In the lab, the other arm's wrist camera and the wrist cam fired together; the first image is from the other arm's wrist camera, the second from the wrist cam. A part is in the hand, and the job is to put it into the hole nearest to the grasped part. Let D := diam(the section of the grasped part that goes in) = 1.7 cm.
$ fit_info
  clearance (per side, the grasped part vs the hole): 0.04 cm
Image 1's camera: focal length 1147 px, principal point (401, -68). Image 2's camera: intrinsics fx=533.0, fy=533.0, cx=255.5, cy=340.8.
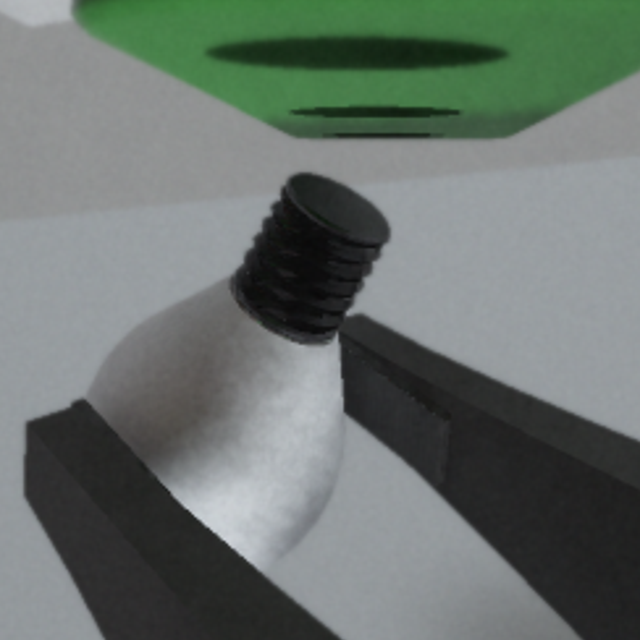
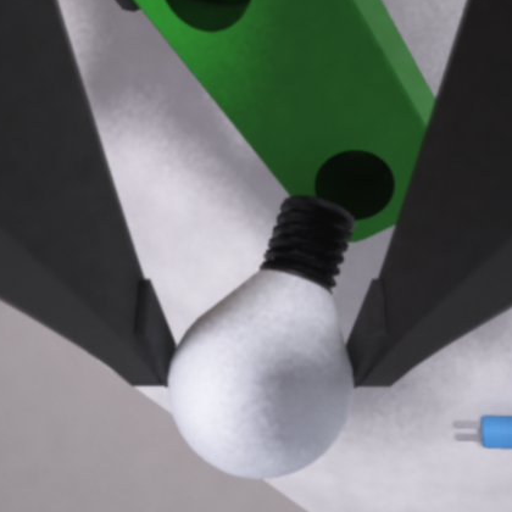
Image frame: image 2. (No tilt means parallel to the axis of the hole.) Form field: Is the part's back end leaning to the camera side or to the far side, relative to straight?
The back end leans 33° to the far side.
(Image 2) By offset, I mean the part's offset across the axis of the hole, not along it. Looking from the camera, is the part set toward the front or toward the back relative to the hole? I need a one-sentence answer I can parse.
It is set toward the back.
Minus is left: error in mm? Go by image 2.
-6 mm
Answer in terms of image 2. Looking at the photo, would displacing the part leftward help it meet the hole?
No
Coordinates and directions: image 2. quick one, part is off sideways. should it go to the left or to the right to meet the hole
to the right
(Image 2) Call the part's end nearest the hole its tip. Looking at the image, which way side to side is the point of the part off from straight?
Right
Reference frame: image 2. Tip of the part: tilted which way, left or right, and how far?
9° to the right
